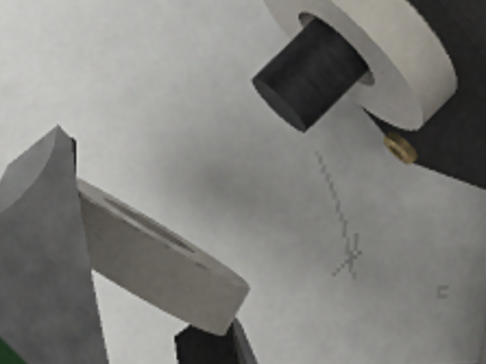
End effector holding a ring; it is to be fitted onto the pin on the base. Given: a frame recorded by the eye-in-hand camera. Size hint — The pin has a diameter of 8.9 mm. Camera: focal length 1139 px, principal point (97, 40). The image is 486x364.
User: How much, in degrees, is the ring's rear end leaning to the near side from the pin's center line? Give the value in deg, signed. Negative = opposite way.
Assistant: -6
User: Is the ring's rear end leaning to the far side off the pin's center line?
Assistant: yes
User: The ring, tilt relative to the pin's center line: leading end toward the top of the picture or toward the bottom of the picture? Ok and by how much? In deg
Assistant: 16° up
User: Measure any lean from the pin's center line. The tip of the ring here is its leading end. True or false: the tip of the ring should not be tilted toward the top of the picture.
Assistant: True
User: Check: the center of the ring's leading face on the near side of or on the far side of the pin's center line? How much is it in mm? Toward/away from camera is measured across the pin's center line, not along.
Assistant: 3.9 mm to the near side
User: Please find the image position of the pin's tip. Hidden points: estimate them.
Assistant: (278, 105)
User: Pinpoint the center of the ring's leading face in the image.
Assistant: (148, 224)
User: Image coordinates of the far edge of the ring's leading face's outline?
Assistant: (150, 217)
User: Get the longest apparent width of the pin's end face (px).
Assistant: 76
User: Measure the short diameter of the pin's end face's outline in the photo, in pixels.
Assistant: 15
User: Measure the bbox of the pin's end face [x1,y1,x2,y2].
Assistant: [251, 78, 306, 132]
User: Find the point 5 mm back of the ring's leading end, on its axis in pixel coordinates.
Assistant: (125, 263)
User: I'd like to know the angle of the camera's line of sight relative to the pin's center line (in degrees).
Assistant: 79
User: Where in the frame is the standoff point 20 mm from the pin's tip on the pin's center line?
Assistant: (157, 223)
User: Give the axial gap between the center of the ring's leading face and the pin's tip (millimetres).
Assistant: 21.0
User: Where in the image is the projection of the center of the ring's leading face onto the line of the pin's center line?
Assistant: (151, 230)
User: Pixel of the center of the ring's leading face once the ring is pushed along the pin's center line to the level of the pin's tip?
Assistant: (279, 96)
